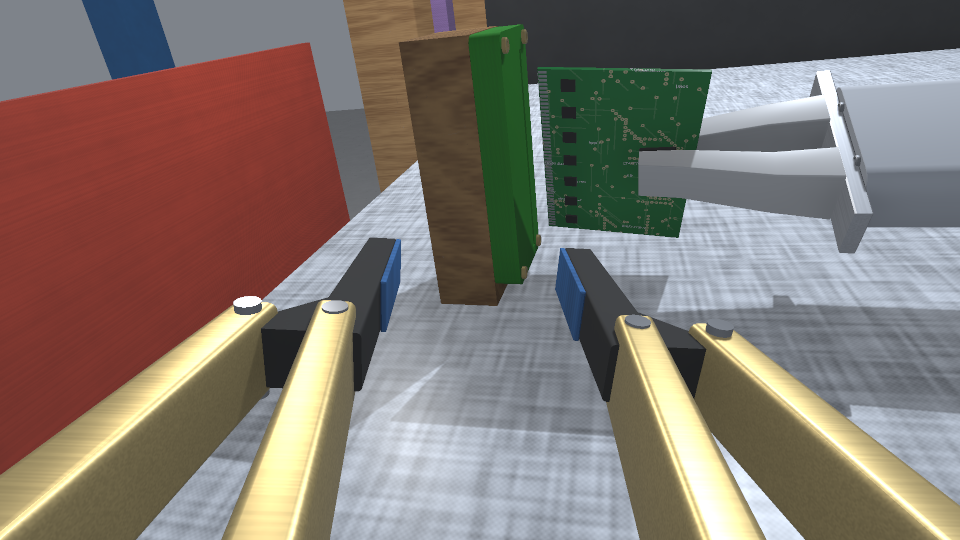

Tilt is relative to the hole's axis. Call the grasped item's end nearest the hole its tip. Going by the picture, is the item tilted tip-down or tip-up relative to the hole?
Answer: tip-up

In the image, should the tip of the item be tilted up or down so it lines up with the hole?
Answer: down

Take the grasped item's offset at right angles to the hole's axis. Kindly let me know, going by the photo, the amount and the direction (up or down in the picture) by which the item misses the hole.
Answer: Down, 2 mm

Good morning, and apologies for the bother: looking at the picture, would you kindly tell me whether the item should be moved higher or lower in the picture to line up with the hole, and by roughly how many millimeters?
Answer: Higher, by 2 mm

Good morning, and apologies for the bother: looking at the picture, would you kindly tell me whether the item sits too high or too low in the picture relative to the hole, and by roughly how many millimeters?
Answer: Too low, by 2 mm
